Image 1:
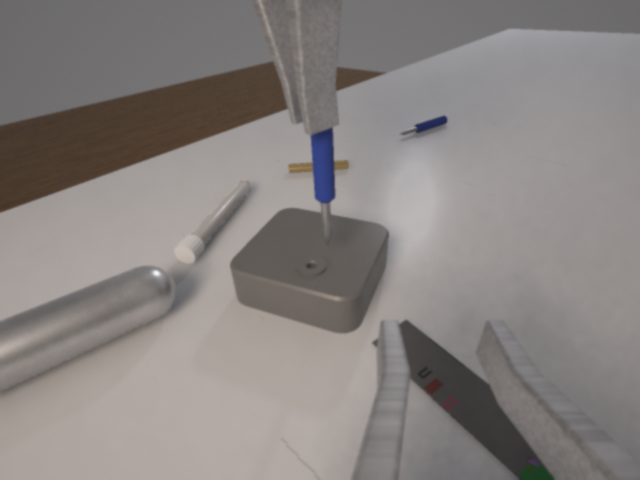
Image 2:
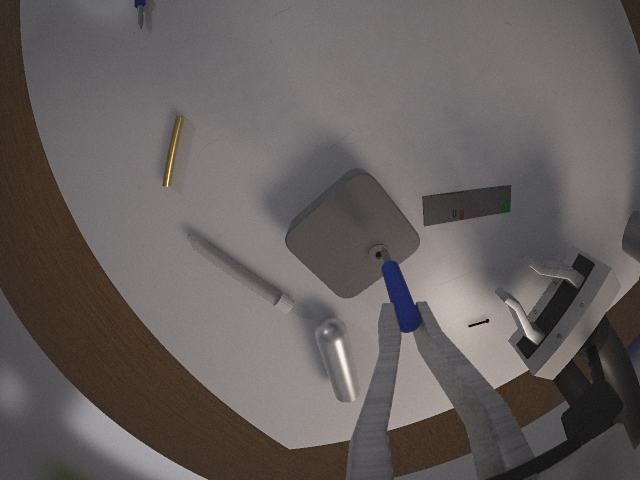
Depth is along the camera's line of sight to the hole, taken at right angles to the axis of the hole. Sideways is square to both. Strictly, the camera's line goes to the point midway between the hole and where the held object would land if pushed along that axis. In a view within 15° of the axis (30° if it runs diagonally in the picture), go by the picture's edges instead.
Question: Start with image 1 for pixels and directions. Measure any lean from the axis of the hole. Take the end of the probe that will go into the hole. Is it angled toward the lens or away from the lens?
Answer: Toward the lens
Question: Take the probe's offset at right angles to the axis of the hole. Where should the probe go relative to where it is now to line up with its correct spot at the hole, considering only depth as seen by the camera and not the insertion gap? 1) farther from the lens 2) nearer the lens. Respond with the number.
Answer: 2
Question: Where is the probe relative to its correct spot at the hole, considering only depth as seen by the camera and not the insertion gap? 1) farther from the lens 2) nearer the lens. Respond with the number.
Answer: 1
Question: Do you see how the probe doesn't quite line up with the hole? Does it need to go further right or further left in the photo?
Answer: It needs to go further left.
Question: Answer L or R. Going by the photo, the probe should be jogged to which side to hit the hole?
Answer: L
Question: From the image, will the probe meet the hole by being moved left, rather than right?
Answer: Yes
